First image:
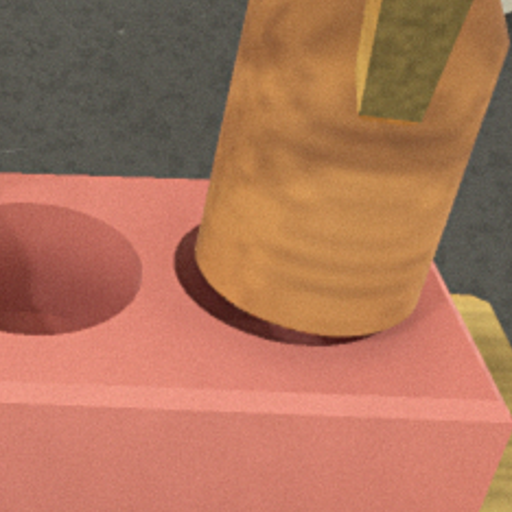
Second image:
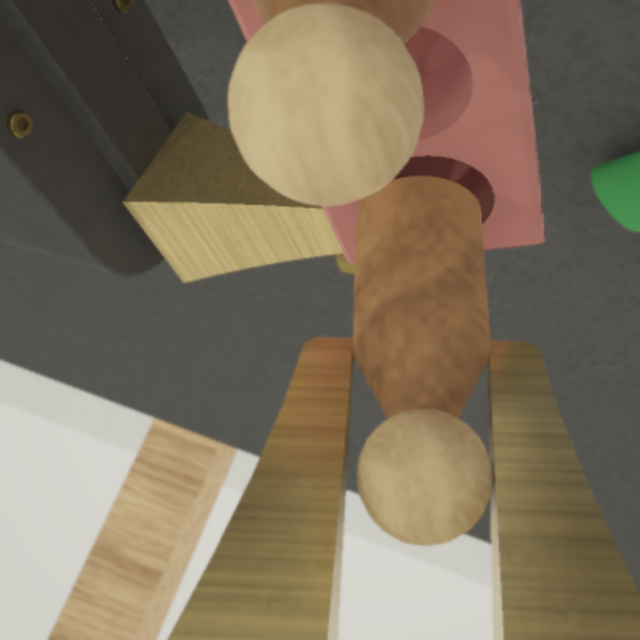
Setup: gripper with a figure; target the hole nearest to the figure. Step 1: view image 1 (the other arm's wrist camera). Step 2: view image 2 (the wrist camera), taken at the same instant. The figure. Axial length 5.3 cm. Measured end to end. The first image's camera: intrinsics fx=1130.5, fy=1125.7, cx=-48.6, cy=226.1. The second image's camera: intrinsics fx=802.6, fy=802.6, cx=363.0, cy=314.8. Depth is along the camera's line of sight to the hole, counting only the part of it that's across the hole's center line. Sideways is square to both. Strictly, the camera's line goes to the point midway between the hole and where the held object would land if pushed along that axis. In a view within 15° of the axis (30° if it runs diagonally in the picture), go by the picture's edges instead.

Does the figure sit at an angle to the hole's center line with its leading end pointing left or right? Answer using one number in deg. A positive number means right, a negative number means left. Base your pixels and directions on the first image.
-2
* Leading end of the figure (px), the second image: (418, 214)
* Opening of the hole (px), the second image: (428, 202)
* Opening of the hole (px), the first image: (286, 272)
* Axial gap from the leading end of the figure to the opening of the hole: 1.5 mm
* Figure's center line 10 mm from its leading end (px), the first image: (330, 178)
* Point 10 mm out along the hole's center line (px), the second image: (427, 251)
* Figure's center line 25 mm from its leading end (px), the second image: (421, 351)
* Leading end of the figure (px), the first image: (303, 271)
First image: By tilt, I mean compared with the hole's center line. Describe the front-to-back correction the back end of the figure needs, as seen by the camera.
Leaning toward the camera
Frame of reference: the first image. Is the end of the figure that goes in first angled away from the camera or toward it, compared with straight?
toward
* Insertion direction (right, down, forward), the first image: [-0.01, 0.82, 0.57]
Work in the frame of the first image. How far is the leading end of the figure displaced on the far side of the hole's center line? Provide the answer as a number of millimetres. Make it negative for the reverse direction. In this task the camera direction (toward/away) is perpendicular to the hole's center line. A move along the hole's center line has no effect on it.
-1.4
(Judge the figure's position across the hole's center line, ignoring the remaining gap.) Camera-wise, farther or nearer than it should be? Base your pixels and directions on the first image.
Nearer
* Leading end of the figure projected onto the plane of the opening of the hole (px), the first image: (300, 284)
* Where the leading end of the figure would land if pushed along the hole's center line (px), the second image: (418, 207)
